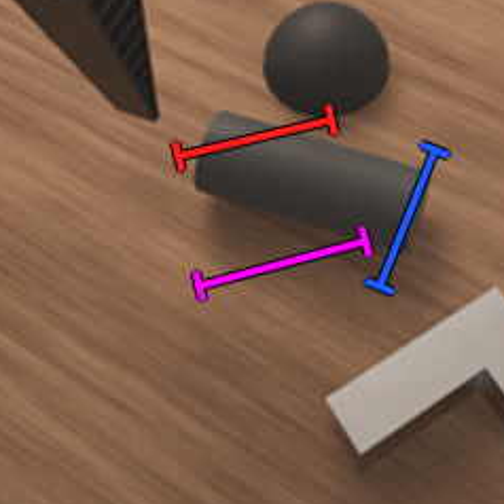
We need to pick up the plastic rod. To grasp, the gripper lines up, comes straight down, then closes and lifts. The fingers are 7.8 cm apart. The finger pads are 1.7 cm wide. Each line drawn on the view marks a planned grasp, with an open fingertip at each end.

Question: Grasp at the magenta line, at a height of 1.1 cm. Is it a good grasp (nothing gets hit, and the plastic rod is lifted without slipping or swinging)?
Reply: No.
